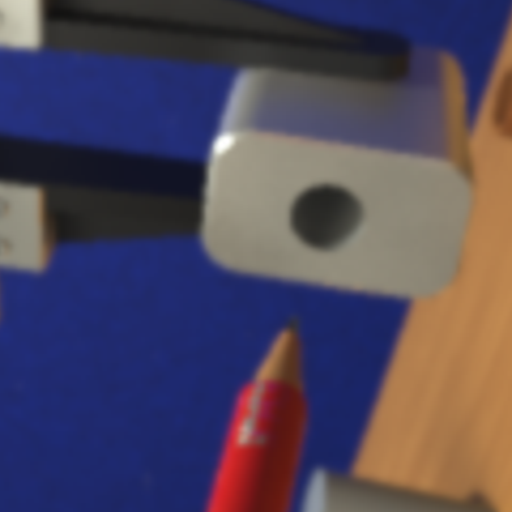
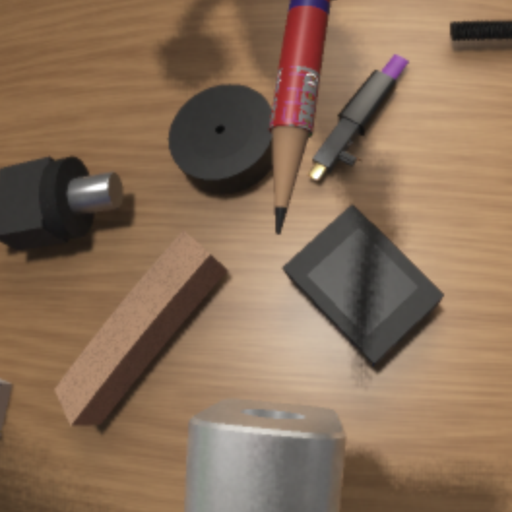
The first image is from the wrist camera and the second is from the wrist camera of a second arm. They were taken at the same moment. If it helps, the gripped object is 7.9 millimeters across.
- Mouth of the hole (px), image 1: (327, 218)
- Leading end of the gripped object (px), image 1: (295, 318)
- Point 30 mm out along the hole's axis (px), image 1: (315, 330)
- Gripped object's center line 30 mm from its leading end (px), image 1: (258, 470)
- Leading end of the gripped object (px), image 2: (278, 234)
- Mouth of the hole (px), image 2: (273, 414)
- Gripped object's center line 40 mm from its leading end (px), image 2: (305, 30)
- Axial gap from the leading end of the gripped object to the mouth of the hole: 31 mm
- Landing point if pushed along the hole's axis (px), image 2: (259, 414)
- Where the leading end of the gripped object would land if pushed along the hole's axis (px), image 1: (310, 203)
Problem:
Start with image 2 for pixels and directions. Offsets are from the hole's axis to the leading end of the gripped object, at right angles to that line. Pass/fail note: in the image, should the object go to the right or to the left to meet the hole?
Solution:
To the right
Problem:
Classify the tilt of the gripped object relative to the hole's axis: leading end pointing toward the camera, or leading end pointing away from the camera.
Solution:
Away
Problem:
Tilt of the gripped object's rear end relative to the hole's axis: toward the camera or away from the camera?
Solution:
Toward
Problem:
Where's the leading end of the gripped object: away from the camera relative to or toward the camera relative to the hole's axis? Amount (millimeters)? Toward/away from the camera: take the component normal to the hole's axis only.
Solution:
Toward, 3 mm
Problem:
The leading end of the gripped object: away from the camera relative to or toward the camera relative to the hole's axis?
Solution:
Toward
